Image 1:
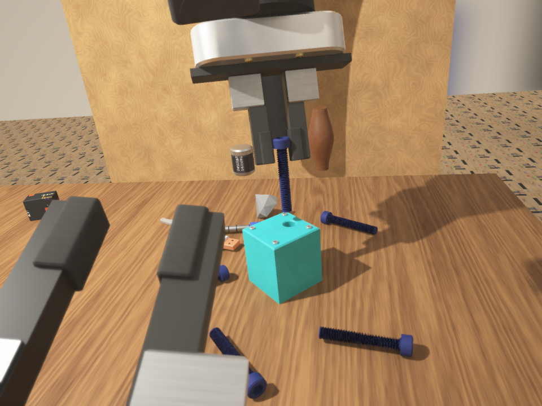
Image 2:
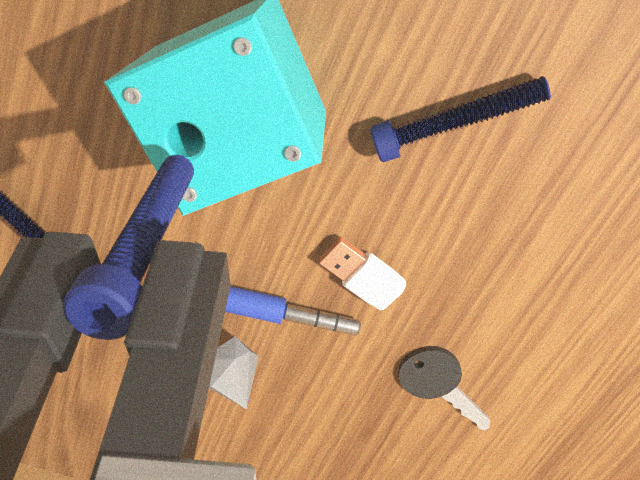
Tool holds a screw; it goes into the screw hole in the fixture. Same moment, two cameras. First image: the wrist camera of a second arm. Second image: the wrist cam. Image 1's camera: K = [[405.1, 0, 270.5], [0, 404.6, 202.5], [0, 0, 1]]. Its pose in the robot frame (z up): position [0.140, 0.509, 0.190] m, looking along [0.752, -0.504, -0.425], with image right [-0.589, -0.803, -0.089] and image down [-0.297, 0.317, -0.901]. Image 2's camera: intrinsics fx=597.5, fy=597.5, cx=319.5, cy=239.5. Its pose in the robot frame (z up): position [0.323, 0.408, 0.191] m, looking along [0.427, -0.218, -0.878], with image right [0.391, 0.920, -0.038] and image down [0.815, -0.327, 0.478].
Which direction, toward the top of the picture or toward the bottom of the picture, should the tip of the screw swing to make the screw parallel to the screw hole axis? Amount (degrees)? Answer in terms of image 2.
6° down
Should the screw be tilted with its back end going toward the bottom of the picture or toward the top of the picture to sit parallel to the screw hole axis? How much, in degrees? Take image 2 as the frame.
6° up
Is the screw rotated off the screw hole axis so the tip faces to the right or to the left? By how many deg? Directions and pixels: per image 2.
1° right
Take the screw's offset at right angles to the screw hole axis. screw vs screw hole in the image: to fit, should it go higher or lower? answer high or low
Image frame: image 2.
high
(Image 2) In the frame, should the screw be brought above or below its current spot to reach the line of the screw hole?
Above
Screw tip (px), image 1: [286, 210]
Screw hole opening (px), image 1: [289, 223]
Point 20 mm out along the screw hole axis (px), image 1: [287, 199]
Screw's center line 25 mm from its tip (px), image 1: [284, 178]
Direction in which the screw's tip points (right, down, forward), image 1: [0.09, 0.94, 0.33]
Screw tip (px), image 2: [178, 168]
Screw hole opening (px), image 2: [184, 140]
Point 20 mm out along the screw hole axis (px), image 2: [163, 170]
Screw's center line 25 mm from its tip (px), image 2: [149, 222]
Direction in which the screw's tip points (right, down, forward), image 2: [0.06, -0.56, 0.83]
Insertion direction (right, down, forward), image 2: [0.04, -0.48, 0.88]
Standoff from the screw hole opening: 8.7 mm
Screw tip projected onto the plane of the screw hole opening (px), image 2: [187, 155]
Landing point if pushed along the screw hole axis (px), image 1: [287, 221]
